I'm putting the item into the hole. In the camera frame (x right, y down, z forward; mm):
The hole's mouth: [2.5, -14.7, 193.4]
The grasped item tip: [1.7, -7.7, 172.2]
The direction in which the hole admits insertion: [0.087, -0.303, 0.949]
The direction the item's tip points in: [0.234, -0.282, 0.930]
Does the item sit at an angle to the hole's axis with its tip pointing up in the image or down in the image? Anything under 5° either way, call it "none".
none
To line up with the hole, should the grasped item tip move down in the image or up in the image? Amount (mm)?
Up, 0.2 mm
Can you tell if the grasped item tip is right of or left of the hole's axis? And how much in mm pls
Right, 1.2 mm
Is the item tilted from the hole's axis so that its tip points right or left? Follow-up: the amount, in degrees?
Right, 9°
